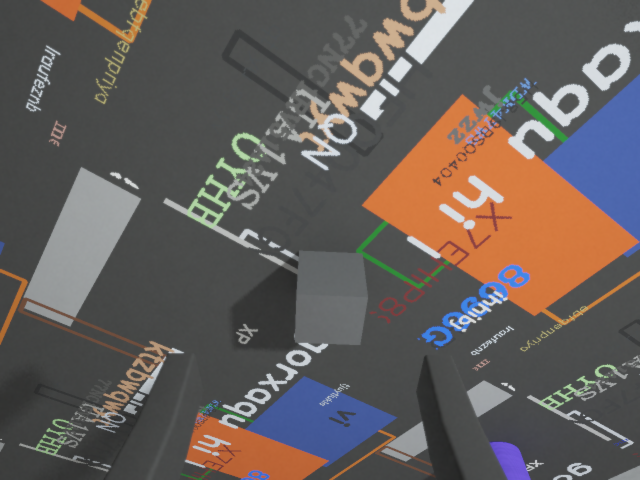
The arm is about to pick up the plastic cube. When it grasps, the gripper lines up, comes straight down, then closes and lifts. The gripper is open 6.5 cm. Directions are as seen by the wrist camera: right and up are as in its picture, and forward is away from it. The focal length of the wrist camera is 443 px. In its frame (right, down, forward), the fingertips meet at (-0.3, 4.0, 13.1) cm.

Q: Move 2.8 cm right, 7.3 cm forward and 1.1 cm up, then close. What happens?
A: A finger hits the plastic cube on the way in.

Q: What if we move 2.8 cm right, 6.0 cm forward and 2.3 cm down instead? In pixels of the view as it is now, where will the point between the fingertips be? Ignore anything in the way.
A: (378, 384)

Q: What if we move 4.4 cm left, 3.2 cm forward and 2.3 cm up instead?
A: (192, 284)
